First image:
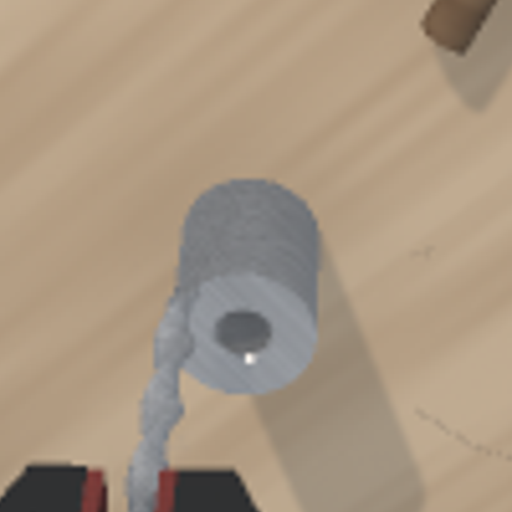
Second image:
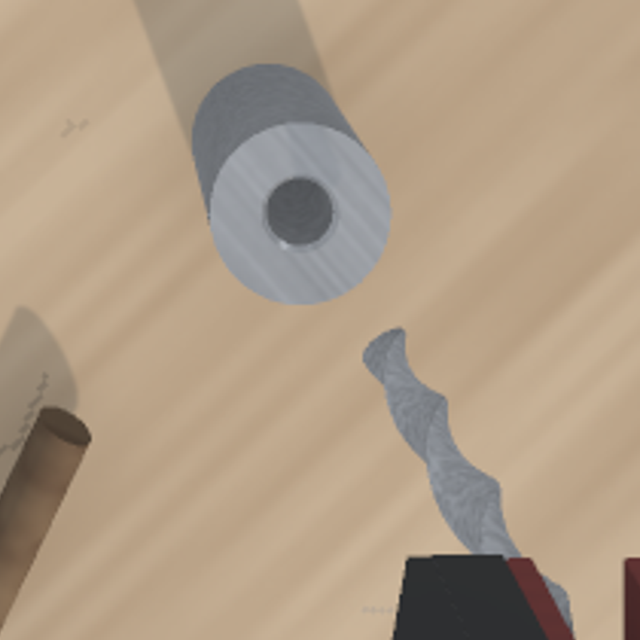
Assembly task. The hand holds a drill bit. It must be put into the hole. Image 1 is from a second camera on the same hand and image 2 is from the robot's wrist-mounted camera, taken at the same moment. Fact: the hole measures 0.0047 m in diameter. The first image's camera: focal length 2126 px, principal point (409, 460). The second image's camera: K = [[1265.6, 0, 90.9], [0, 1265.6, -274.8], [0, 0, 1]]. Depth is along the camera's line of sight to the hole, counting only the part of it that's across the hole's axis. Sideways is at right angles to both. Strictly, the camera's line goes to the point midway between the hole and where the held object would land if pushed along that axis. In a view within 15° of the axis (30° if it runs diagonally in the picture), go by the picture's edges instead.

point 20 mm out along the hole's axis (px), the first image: (232, 478)
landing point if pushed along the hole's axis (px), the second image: (368, 312)
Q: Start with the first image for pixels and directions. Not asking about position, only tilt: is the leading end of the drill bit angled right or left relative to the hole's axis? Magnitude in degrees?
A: 2° right
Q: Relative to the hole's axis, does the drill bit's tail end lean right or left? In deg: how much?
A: 2° left
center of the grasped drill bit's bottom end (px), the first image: (183, 298)
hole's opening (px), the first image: (243, 336)
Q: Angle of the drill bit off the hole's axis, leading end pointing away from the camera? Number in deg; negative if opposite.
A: -1
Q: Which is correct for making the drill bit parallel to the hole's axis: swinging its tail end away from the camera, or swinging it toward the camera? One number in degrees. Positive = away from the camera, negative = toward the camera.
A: -1
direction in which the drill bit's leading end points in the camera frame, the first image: [0.02, -0.61, 0.79]
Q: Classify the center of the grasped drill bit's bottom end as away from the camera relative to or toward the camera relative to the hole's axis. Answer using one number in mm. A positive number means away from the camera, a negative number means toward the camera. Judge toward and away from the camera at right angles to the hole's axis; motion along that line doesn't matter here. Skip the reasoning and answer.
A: -6.4
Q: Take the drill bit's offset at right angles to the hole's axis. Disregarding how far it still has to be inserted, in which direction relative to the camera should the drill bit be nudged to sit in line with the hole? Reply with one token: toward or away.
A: away
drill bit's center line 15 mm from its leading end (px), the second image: (458, 477)
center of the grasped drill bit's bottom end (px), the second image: (384, 346)
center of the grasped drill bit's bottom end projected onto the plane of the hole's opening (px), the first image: (187, 267)
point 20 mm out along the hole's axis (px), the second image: (361, 353)
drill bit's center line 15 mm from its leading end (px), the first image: (163, 406)
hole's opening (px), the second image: (300, 213)
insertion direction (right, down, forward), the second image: [0.00, 0.01, 1.00]
